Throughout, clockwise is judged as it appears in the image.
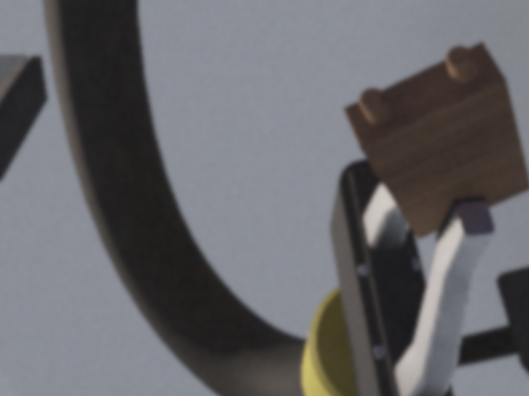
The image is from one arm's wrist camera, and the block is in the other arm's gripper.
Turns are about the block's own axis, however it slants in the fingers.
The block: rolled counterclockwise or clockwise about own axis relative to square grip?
counterclockwise
